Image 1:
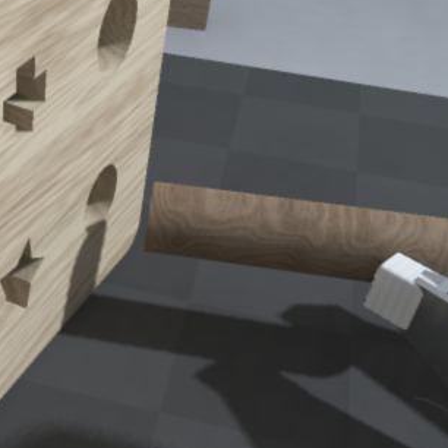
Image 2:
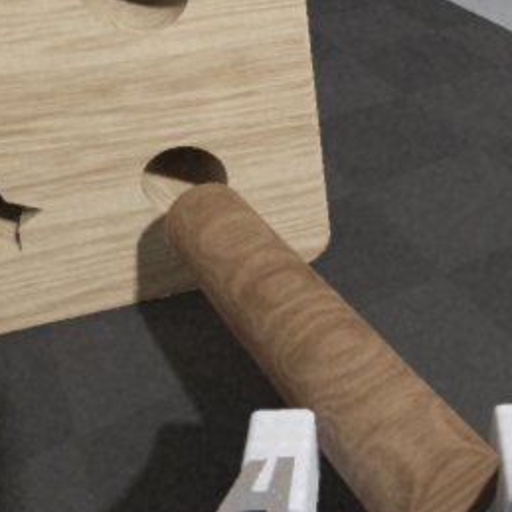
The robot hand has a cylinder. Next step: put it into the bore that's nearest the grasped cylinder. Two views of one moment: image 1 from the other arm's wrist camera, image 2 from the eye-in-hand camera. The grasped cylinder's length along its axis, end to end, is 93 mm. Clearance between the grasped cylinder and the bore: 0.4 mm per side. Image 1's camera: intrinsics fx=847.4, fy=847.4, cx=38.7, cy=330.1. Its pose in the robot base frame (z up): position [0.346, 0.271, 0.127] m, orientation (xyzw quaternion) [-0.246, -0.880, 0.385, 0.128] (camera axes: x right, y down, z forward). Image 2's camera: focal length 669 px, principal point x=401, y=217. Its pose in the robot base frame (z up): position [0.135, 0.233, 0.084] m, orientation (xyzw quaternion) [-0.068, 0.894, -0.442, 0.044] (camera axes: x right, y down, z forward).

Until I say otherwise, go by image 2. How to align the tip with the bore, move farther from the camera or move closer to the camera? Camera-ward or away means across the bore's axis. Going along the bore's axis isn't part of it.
Closer
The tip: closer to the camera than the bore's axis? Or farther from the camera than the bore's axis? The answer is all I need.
Farther
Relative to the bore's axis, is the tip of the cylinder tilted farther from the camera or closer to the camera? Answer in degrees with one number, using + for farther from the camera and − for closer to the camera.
2.6
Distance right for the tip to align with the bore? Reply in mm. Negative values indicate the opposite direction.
-3
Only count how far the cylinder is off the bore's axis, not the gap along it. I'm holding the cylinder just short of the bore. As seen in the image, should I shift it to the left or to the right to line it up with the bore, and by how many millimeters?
To the left, 3 mm
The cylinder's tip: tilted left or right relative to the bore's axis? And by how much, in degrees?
18.0 deg left
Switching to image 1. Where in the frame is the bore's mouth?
x=101, y=199
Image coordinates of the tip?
x=149, y=216
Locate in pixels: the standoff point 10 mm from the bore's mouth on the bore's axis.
x=131, y=209
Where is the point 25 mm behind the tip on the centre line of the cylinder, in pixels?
x=235, y=228
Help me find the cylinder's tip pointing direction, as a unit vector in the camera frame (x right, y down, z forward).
[-0.98, -0.15, 0.14]
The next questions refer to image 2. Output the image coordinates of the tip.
x=205, y=221
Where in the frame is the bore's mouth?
x=185, y=182
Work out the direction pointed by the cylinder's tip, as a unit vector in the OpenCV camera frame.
[-0.60, -0.46, 0.66]
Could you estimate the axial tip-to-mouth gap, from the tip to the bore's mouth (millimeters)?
15
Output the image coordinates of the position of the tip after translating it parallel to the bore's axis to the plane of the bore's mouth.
x=199, y=188
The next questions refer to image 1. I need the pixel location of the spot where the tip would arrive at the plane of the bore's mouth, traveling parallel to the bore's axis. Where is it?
x=104, y=201
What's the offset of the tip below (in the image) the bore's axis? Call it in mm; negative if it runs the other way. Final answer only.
0
